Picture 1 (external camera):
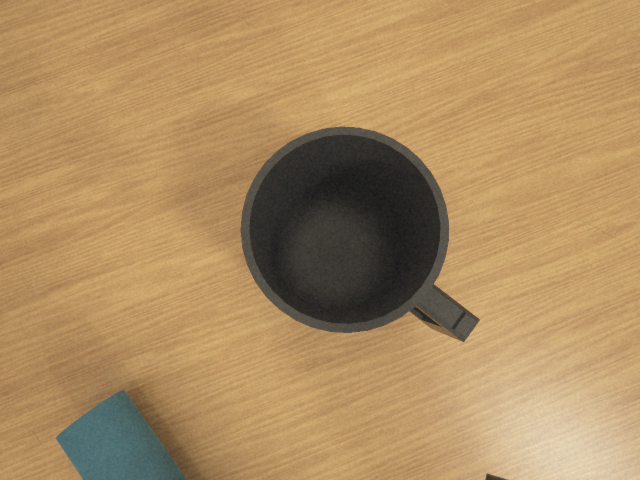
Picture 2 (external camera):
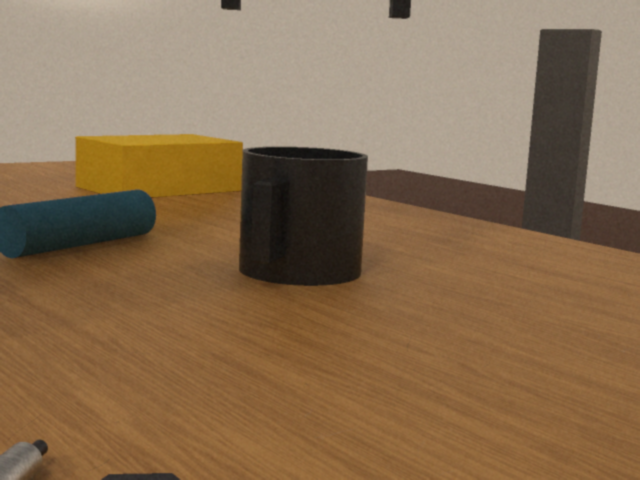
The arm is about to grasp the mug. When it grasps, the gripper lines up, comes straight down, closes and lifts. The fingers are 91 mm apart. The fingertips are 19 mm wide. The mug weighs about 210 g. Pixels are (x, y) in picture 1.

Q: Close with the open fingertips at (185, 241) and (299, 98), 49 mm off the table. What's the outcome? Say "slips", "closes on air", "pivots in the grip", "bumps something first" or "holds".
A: closes on air
